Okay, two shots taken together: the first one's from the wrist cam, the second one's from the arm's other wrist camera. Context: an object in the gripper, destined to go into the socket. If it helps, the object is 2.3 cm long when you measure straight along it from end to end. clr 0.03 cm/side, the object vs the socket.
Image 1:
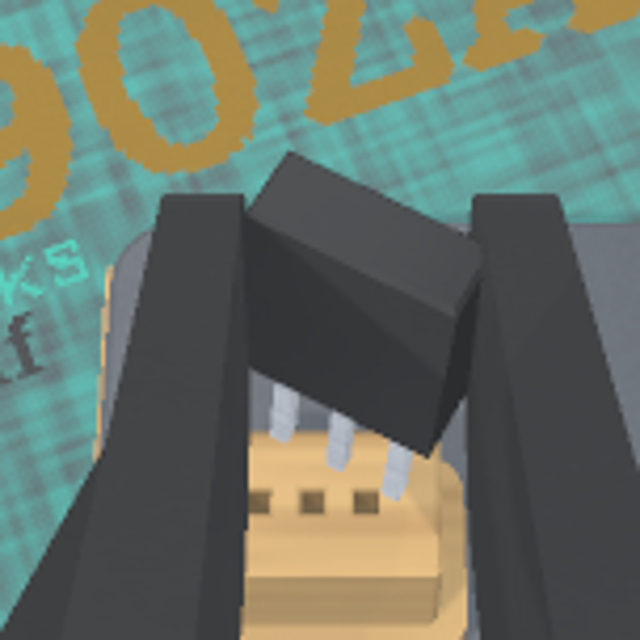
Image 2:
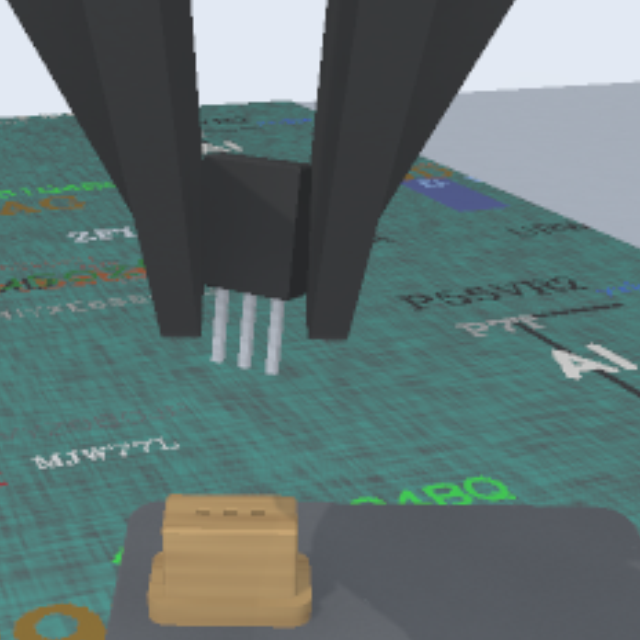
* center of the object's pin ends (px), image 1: (337, 460)
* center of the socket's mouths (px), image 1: (312, 501)
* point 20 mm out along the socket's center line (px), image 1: (309, 373)
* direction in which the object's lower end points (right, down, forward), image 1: [-0.07, 0.67, 0.74]
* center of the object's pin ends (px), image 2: (244, 366)
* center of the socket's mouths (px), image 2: (230, 511)
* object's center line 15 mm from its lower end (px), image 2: (255, 232)
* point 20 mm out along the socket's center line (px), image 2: (231, 363)
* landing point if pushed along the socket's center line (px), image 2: (242, 535)
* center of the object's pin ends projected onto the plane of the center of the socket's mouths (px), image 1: (337, 593)

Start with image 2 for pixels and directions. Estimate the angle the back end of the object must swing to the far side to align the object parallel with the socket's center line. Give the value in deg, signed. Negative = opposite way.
-7

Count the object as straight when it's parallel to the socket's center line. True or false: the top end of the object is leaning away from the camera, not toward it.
True

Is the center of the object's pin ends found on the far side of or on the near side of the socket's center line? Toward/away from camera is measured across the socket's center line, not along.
near side

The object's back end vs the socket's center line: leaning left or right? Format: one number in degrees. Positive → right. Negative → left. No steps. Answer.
4

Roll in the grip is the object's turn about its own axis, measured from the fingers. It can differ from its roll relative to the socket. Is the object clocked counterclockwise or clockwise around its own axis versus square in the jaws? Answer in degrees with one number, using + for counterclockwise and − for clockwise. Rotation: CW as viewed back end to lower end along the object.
-28

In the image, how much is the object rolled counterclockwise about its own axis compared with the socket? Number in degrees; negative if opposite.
-28
